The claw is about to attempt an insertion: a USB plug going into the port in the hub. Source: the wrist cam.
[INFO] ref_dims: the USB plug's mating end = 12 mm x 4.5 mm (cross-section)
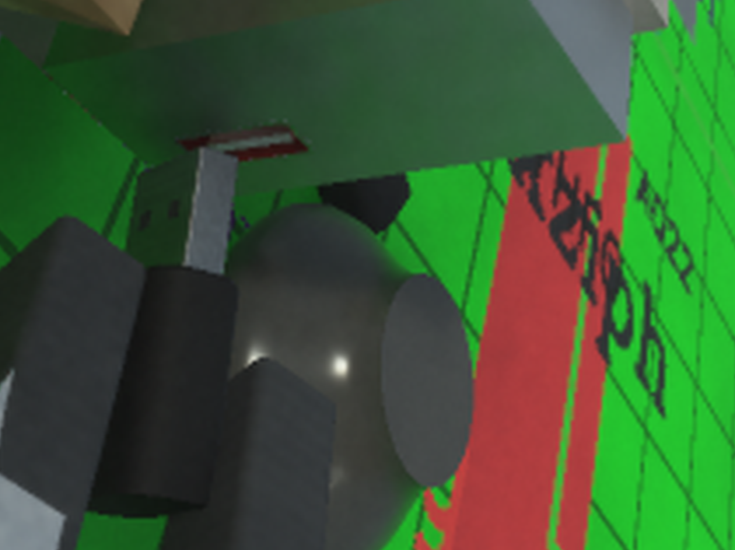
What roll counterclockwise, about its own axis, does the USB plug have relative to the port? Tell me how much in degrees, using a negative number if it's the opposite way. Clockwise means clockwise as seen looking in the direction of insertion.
21.7

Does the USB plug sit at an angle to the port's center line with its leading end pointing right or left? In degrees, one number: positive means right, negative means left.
-6.4

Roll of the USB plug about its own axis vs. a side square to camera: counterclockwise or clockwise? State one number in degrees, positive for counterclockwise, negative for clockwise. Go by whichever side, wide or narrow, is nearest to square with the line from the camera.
-30.2

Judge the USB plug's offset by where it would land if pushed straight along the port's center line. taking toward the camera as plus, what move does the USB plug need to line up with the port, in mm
+2 mm

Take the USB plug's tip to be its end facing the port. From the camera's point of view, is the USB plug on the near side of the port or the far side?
The far side.

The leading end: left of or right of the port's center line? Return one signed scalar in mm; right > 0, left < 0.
-5

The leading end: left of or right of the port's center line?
left

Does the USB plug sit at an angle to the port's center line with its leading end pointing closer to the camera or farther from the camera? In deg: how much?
8.7 degrees closer
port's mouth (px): (244, 145)
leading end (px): (187, 165)
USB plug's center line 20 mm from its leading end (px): (155, 371)
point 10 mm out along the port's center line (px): (221, 236)
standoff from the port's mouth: 2 mm
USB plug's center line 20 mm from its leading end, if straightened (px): (134, 357)
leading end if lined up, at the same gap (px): (239, 165)
